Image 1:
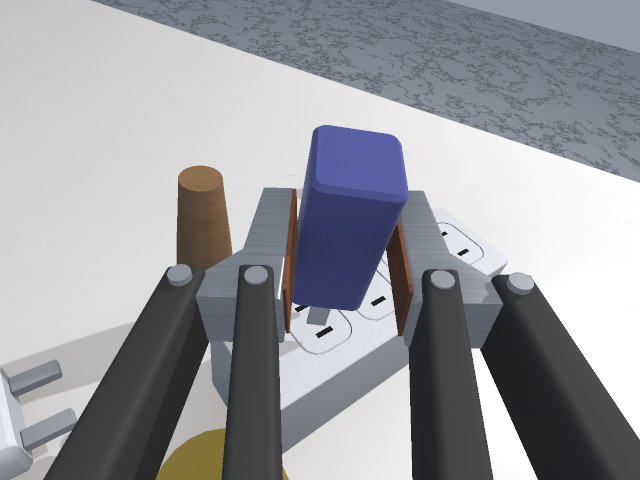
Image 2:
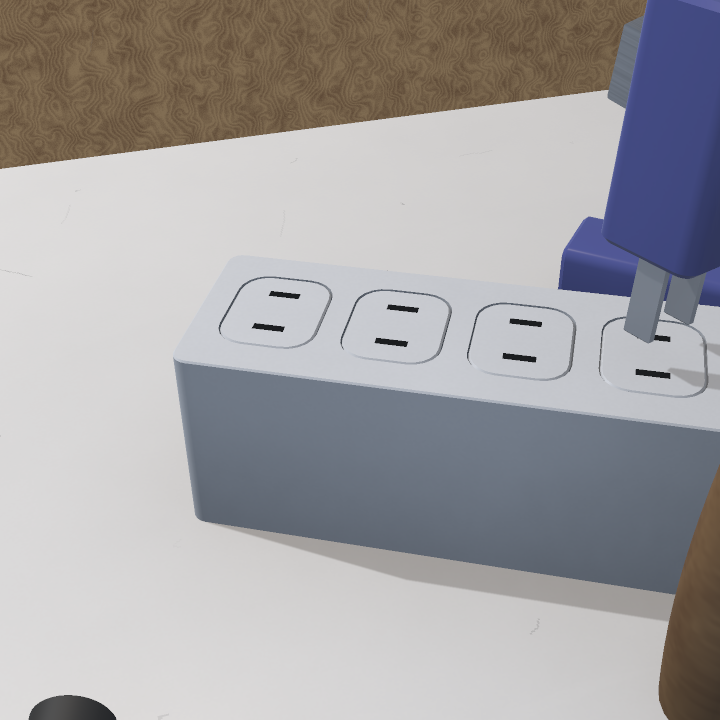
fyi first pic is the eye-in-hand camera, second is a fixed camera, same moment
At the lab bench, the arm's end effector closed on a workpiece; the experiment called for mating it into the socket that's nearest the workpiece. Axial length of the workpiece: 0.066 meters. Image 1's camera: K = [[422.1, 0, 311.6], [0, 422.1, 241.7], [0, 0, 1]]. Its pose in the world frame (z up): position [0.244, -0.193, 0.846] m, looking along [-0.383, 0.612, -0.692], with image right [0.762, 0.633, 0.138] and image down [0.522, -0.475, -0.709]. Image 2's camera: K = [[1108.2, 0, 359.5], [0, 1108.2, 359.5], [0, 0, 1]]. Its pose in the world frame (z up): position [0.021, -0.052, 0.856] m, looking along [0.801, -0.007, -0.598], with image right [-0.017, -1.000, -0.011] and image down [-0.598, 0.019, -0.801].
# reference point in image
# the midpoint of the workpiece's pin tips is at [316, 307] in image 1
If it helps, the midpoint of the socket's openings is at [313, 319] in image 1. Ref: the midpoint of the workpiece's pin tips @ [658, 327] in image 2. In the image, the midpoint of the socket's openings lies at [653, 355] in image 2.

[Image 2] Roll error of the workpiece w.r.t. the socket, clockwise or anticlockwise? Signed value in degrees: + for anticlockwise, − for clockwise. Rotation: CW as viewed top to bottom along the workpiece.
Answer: -39

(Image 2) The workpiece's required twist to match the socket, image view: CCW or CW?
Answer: CCW

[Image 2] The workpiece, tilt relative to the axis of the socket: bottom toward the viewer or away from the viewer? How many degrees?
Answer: Toward, 5 degrees

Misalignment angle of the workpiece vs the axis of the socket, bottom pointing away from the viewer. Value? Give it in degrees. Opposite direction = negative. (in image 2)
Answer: -5

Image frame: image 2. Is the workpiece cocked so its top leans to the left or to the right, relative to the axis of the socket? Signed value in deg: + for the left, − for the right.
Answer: -3

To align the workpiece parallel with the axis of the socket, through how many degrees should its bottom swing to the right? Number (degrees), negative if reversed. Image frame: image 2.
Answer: 3
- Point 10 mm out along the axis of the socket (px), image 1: [317, 301]
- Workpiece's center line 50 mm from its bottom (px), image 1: [345, 206]
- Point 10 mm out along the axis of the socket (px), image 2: [660, 314]
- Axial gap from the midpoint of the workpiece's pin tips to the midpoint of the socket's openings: 0.69 cm
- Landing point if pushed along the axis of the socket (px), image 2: [653, 355]
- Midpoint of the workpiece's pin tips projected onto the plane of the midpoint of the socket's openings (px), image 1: [313, 318]
